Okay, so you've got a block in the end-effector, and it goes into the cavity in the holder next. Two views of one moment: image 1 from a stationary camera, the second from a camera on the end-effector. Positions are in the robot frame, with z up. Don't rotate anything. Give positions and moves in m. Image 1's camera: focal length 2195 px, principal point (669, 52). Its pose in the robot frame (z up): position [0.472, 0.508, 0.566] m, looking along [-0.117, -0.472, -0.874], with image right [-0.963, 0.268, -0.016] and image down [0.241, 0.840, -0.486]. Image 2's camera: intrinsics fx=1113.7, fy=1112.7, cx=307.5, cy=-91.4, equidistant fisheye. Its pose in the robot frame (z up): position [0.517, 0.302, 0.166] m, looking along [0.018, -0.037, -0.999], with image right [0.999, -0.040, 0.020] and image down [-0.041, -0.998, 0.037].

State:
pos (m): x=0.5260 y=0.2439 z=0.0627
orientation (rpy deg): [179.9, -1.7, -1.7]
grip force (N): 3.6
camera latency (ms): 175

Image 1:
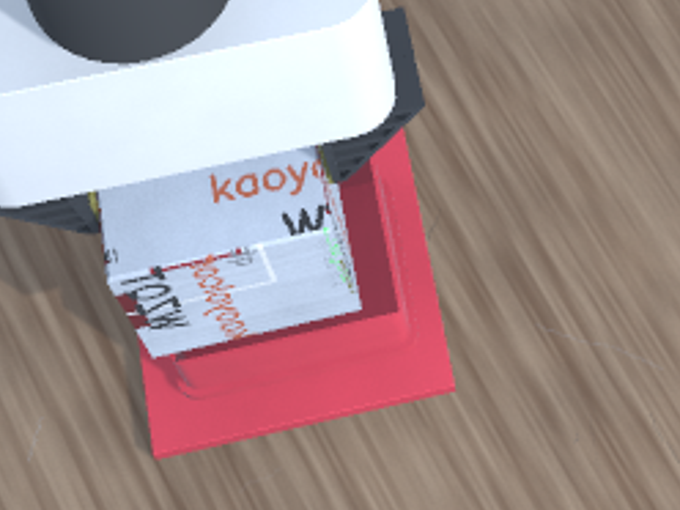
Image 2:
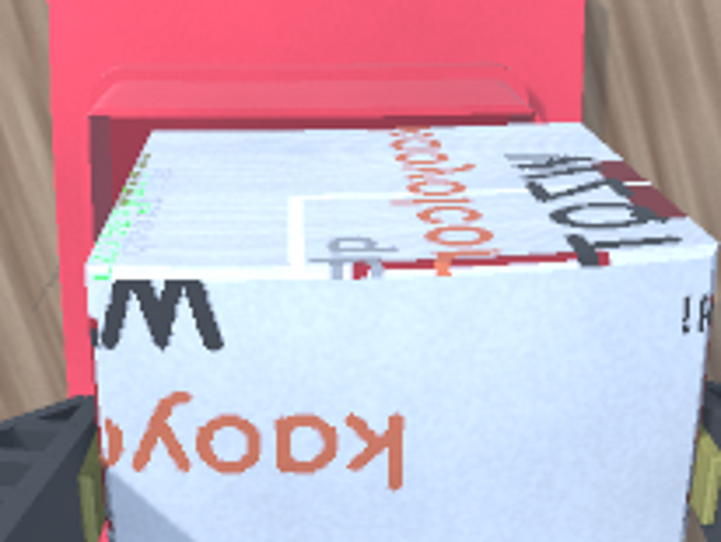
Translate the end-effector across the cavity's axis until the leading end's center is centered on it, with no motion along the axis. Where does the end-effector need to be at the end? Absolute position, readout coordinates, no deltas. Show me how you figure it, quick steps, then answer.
Now at x=0.5260 y=0.2439 z=0.0627
Move by x=-0.0073 y=-0.0014 z=0.0000
x: 0.5260 - 0.0073 = 0.5187
y: 0.2439 - 0.0014 = 0.2425
z: 0.0627 + 0.0000 = 0.0627
=> x=0.5187 y=0.2425 z=0.0627
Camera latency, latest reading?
175 ms
